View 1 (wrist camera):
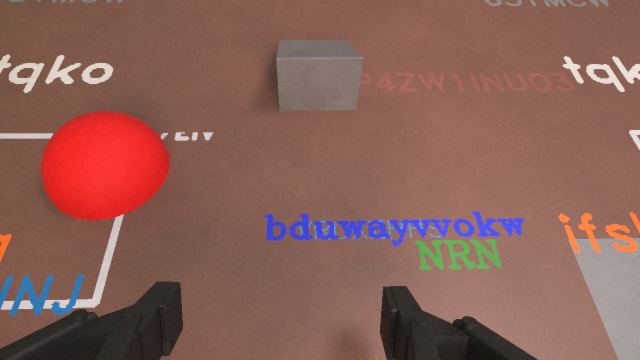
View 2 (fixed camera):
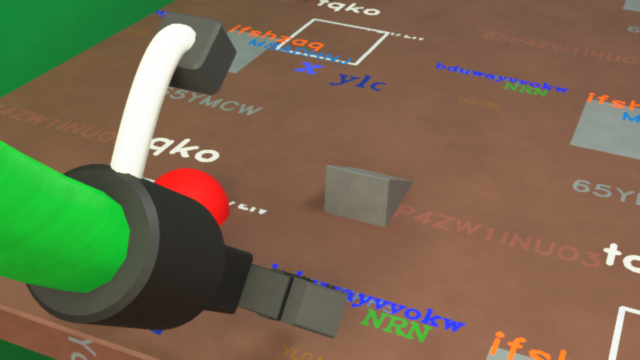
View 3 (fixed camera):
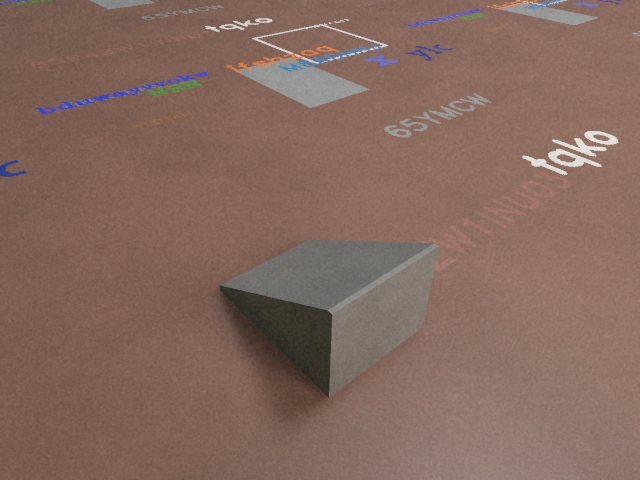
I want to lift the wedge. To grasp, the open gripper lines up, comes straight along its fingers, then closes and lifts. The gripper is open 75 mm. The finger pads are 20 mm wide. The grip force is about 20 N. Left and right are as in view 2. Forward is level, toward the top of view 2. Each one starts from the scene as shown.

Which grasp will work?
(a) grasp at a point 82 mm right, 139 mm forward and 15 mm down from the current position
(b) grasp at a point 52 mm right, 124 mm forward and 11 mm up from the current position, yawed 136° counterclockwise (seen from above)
(a)

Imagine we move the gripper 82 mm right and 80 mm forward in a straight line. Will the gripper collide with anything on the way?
No.

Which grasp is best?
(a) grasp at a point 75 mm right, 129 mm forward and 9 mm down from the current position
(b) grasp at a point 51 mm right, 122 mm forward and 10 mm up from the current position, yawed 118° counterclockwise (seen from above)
(a)
